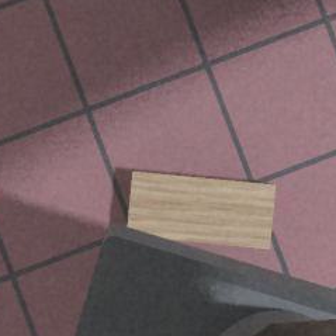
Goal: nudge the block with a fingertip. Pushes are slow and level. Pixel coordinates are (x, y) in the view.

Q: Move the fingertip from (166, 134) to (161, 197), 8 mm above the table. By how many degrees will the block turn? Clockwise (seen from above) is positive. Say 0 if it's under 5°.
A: -22
